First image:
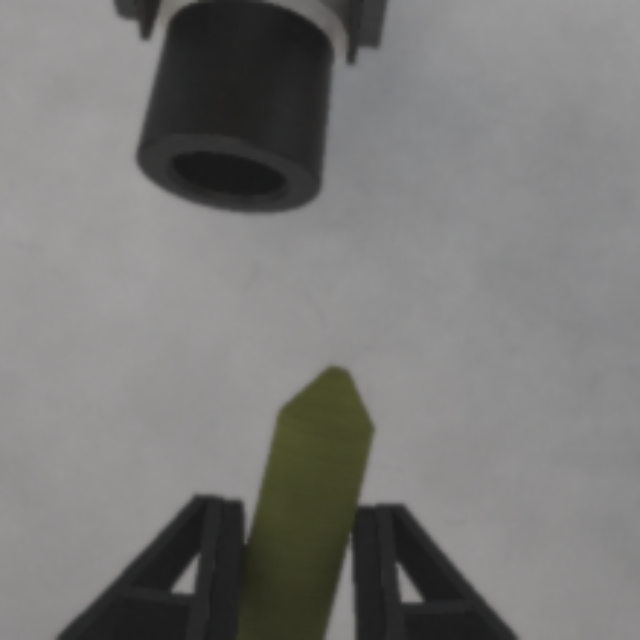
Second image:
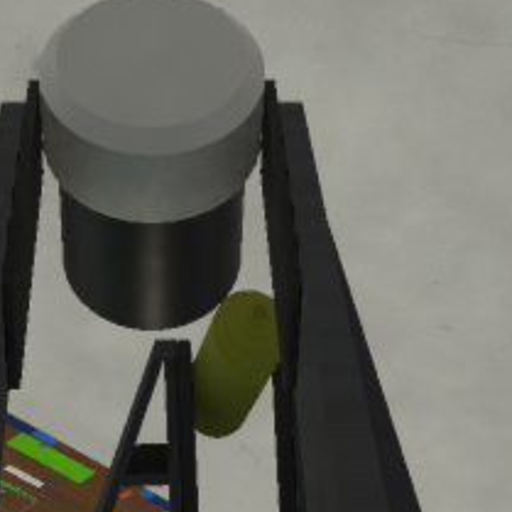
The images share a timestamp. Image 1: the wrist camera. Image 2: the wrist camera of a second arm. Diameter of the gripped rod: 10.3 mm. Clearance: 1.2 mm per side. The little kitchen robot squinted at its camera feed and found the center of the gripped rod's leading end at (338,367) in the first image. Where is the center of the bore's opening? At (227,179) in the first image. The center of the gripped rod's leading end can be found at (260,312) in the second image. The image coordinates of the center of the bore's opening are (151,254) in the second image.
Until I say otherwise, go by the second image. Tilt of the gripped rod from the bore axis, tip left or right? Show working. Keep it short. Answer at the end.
Tip at (260,312)
30 mm back along its center line: (222,386)
If it were straight, that would be at (251,447)
The difference has a component of 30.2 px left
At about 7.0 px/mm, that's 30.2 / 7.0 = 4.3 mm
Its tail end leans asin(4.3 / 30) = 8° that way, so its tip points right
Final answer: Right
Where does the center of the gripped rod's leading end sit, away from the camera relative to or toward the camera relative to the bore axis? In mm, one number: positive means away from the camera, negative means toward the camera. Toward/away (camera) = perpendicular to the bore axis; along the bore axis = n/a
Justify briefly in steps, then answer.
The second image: tip at (260,312), bore at (151,254)
The first image: tip at (338,367), bore at (227,179)
Let g be the gap along the axis, d the offset away from the second image's camera, and s the offset to the right in the second image
s ≈ 13.6 mm
In the second image it looks 7.1 mm out along the axis: 0.62 g - 0.78 d + 0.05 s = 7.1
In the first image it looks 19.3 mm out along the axis: 0.92 g + 0.38 d - 0.08 s = 19.3
Solving: g = 19.2 mm, d = 7.1 mm
Final answer: 7.1
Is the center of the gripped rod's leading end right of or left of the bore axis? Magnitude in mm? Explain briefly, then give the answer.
Tip at (260,312), bore at (151,254)
Gap along the axis ≈ 19.2 mm
Pushed straight in, it lands at (266,212)
Its miss has a component of 113.3 px right
Scale that way ≈ 8.34 px/mm
Offset = 113.3 / 8.34 = 13.6 mm
Final answer: Right, 13.6 mm
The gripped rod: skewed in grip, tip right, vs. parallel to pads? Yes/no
Yes
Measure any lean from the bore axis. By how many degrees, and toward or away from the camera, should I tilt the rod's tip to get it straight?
16 degrees, away from the camera.
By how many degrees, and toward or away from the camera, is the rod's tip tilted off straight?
16 degrees, toward the camera.
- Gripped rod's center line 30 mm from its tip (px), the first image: (282,605)
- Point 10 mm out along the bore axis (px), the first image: (213,261)
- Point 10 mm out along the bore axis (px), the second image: (151,307)
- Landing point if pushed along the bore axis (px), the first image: (350,212)
